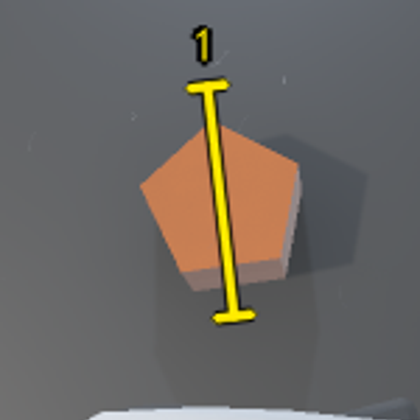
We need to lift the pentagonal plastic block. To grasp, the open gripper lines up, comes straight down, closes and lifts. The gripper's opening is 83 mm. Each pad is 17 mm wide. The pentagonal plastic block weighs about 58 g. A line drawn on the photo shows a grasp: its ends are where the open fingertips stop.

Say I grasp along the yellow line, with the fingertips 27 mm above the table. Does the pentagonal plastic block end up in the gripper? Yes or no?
Yes
